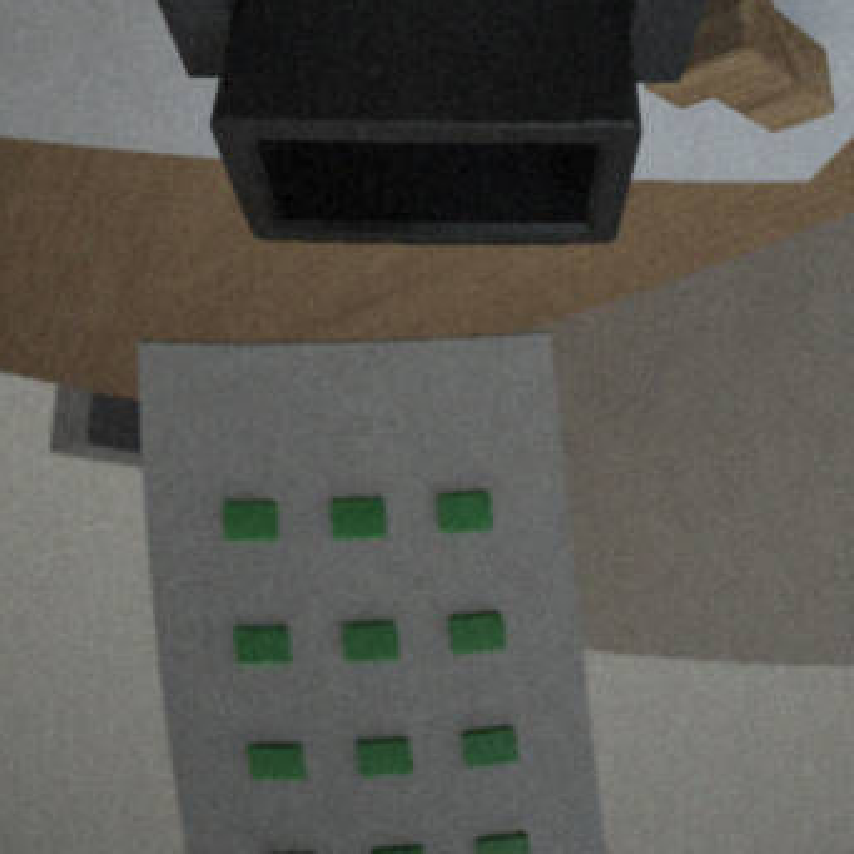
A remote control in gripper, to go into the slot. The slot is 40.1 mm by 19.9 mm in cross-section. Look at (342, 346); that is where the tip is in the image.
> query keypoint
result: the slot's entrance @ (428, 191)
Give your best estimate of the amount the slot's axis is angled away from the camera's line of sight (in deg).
60
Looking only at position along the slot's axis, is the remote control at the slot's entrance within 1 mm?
No
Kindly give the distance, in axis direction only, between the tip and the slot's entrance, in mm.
24.1
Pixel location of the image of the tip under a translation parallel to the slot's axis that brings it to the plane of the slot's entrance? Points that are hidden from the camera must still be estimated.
(356, 151)
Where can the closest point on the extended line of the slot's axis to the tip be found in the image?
(424, 376)
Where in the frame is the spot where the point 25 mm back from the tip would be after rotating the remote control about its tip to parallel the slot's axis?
(332, 585)
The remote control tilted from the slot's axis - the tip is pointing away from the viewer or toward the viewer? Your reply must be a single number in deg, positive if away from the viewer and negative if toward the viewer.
-18
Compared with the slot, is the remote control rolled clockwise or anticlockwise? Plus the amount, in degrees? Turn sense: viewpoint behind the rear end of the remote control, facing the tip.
9 deg clockwise
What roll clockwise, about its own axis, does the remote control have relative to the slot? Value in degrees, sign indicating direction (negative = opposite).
9
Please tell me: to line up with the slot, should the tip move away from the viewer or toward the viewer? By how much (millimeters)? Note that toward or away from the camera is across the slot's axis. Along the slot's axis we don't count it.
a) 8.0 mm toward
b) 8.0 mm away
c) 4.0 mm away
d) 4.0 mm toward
b
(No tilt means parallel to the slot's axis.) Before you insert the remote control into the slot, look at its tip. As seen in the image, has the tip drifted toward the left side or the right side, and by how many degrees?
The left side, 6 degrees
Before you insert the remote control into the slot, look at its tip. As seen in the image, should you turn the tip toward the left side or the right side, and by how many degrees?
The right side, 6 degrees
